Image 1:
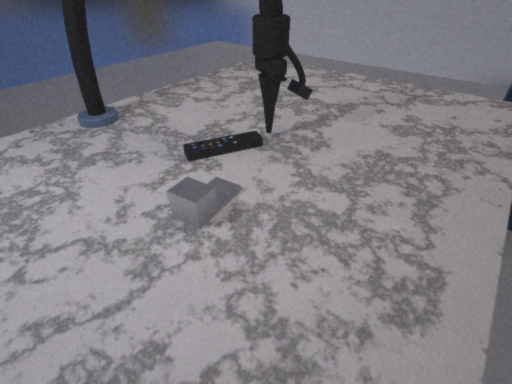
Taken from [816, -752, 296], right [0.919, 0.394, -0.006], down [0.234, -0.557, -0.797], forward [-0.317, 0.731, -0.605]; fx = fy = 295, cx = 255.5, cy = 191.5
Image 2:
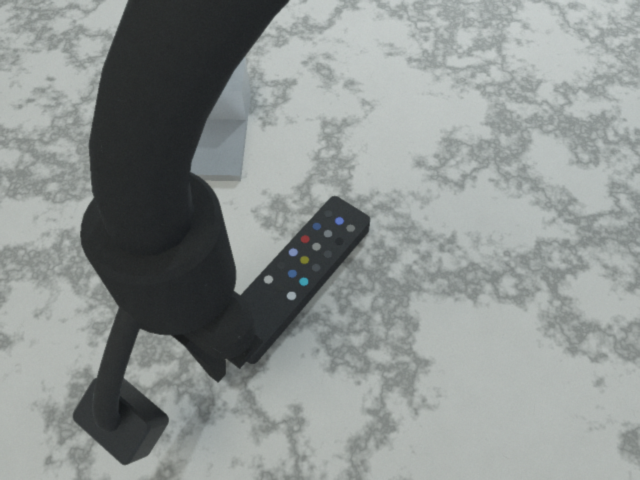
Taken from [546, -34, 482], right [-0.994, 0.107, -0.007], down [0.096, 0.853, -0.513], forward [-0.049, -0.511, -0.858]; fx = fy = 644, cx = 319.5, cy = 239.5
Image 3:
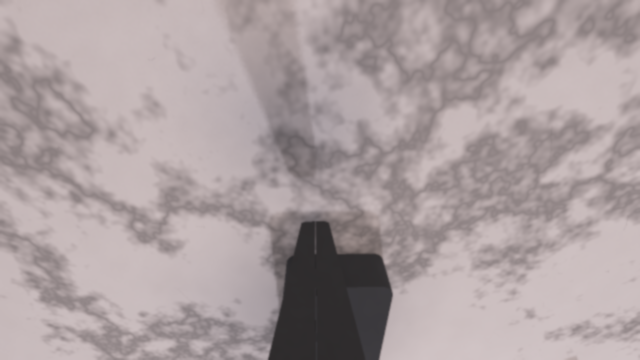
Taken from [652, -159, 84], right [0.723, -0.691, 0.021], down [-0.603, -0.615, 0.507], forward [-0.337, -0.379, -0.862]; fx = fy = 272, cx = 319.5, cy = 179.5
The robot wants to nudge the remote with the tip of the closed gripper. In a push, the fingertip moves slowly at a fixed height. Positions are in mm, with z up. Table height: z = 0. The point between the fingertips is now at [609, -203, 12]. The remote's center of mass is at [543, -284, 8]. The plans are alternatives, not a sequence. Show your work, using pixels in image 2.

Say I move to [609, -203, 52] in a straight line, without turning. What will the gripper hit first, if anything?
Path of the gripper's tip: [218, 376] to [209, 357]
Height above the table: 12 mm to 52 mm
Nothing is in the way.
Answer: Nothing

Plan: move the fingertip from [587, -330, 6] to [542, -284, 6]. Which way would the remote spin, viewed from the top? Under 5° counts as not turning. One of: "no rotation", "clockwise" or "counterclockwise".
Center of mass: [295, 275]
Path: [240, 235] to [296, 277]
The line of the push goes through the center of mass.
That leaves almost no lever to turn it.
Answer: no rotation

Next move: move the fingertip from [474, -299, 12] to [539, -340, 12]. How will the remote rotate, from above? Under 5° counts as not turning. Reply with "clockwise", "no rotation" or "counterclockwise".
Center of mass: [295, 275]
Path: [375, 248] to [295, 216]
Looking along the push, its line passes 50 mm right of the center of mass.
Pushing on the right turns it counterclockwise.
Answer: counterclockwise

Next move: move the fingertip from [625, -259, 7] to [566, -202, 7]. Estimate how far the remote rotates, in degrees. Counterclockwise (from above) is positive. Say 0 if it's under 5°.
Center of mass: [295, 275]
Path: [196, 313] to [275, 373]
Looking along the push, its line passes 75 mm right of the center of mass.
Pushing on the right turns it counterclockwise.
Answer: 33

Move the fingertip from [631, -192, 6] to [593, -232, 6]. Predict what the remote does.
Center of mass: [295, 275]
Path: [190, 395] to [238, 341]
The line of the push goes through the center of mass.
That leaves almost no lever to turn it.
Answer: It slides along with almost no turn.

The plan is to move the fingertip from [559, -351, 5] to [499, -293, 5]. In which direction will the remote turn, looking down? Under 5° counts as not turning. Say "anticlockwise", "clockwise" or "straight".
Center of mass: [295, 275]
Path: [271, 211] to [347, 262]
Looking along the push, its line passes 37 mm left of the center of mass.
Pushing on the left turns it clockwise.
Answer: clockwise
